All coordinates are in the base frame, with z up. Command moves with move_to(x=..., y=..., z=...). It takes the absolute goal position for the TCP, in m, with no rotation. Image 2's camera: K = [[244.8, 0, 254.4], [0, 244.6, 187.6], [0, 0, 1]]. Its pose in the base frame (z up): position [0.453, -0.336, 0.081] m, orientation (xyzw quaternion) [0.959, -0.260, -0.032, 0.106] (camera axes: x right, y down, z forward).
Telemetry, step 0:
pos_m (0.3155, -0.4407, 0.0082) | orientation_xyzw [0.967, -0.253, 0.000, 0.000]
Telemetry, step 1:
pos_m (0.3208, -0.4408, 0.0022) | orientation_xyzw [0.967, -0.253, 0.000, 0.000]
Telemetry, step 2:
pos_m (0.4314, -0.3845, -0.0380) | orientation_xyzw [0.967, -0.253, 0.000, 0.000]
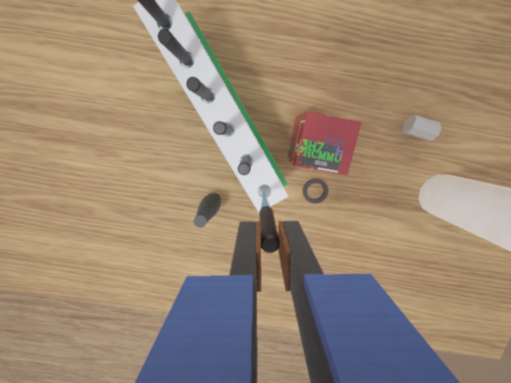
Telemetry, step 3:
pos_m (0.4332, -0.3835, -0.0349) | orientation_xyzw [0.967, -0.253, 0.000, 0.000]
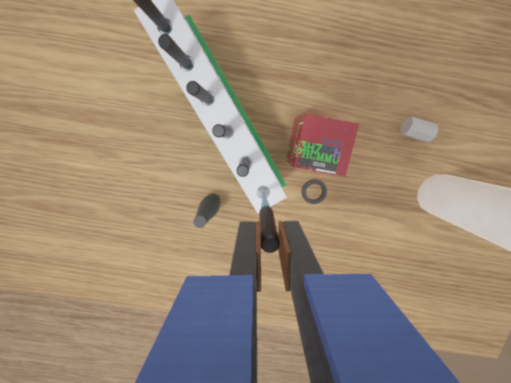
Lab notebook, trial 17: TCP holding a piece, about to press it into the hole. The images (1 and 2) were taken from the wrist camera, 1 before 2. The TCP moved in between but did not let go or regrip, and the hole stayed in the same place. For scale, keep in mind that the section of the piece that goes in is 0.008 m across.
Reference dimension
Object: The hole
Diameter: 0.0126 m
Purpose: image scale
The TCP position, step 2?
(0.4314, -0.3845, -0.0380)

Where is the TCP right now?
(0.4332, -0.3835, -0.0349)
